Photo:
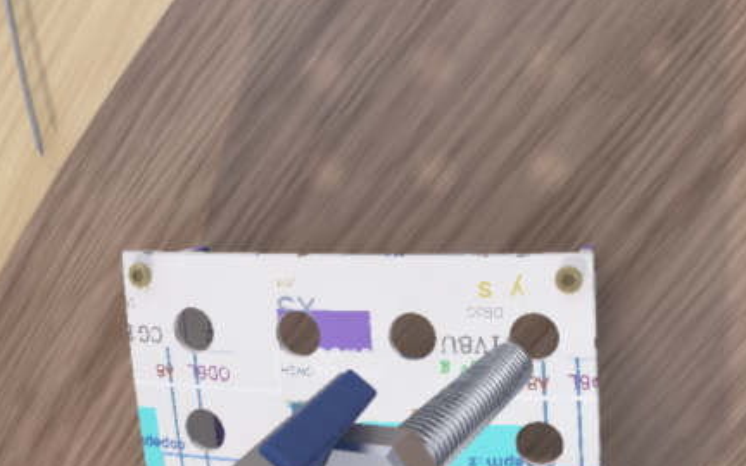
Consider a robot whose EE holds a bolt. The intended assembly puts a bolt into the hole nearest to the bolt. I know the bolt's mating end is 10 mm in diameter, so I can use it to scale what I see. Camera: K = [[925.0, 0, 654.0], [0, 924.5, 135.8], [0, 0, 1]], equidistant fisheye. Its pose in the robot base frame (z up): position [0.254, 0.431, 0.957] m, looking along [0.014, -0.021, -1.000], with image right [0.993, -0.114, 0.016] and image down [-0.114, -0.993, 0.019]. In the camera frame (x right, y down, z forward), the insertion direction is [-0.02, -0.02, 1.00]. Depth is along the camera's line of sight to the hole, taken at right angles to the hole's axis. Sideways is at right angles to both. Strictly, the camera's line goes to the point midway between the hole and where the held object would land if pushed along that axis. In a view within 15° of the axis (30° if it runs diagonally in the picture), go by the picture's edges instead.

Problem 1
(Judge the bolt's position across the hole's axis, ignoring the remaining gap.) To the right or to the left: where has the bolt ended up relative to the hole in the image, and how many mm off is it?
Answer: To the left, 1.8 mm

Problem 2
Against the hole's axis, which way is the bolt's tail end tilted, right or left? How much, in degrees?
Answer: left, 8°

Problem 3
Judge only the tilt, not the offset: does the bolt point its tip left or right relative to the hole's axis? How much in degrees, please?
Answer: right, 8°

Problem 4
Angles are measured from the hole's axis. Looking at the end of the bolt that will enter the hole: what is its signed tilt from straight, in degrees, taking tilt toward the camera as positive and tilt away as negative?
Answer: 6°

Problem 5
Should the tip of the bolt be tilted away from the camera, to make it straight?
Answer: Yes

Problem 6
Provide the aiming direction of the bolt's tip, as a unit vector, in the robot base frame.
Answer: [0.18, 0.01, -0.98]

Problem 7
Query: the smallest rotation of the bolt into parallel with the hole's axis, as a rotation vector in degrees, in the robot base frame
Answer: [-1, 10, 0]

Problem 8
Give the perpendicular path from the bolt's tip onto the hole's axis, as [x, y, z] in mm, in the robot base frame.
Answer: [1.9, -0.3, 0.0]

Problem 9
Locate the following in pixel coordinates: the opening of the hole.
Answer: x=534, y=337

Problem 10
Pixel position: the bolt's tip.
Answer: x=510, y=365

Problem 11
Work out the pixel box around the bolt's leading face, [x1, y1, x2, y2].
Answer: [487, 342, 533, 389]

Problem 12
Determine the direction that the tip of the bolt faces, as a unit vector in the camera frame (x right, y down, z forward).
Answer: [0.16, -0.05, 0.99]

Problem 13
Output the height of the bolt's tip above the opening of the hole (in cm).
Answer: 2.45 cm

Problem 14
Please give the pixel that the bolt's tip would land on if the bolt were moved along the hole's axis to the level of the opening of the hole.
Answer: x=525, y=336

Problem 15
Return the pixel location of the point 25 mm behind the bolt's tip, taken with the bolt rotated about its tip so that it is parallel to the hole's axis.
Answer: x=490, y=404
